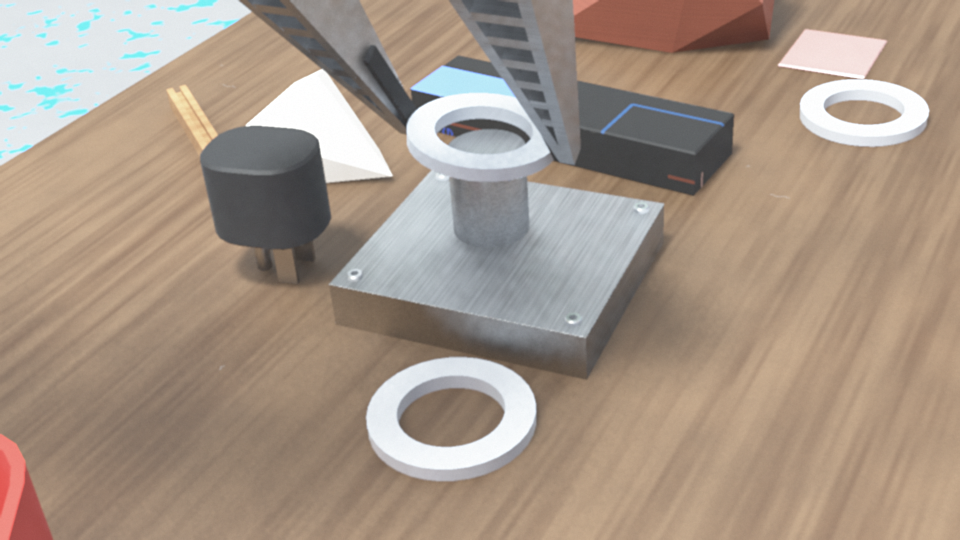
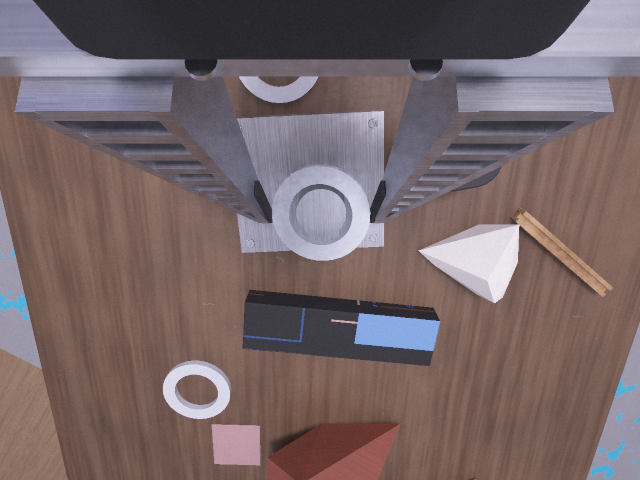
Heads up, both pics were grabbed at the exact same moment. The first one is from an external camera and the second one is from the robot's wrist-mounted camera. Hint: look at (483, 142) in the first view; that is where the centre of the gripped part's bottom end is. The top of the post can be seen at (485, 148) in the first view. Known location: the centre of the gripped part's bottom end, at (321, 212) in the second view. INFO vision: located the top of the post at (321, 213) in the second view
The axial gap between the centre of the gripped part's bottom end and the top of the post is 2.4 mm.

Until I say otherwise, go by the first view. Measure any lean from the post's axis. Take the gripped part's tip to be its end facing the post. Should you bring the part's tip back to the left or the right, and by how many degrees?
The right, 6°

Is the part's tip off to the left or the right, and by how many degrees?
The left, 6°

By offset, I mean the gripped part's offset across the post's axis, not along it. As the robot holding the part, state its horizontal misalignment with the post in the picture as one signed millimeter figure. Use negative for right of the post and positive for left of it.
+0.7 mm

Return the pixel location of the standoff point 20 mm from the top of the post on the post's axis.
(481, 84)

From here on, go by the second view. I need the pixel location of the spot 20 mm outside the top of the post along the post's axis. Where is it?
(320, 227)

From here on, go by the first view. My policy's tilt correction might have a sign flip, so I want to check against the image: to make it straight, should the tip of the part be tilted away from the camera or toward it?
The tip should be tilted toward the camera.

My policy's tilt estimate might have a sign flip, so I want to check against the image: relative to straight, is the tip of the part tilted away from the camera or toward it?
The tip is tilted away from the camera.

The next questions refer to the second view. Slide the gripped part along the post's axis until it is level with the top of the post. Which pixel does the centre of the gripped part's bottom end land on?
(321, 210)

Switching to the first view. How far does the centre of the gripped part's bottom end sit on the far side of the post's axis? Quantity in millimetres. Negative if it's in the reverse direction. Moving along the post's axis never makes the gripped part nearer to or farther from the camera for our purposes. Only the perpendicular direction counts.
-1.0

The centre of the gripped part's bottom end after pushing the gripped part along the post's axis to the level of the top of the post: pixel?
(483, 149)

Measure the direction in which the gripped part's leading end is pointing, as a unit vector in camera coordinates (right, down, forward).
[-0.04, 0.81, 0.58]
